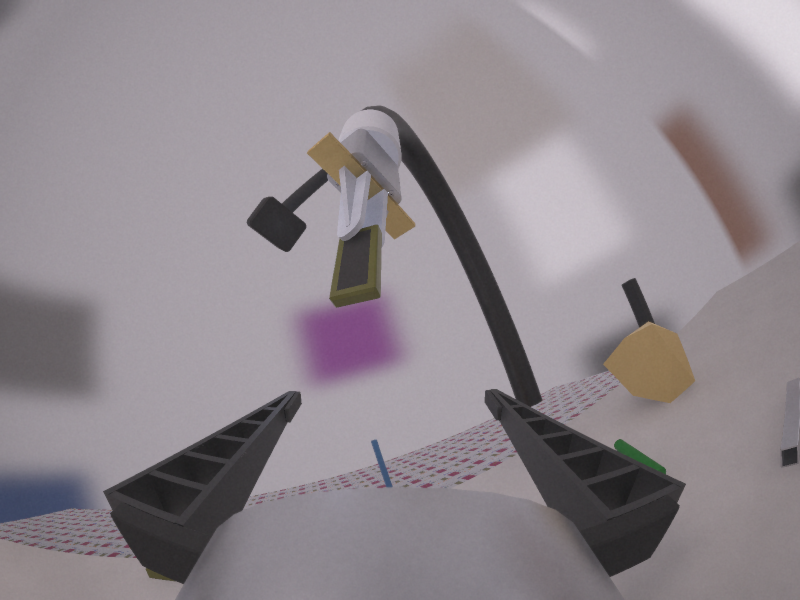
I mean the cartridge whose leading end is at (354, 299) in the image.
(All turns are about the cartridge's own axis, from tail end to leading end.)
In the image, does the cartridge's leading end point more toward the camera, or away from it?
Toward

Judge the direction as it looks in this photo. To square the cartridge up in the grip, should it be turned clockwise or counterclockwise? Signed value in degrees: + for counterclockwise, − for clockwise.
+20

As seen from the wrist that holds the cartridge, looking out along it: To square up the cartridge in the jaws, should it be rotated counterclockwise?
No
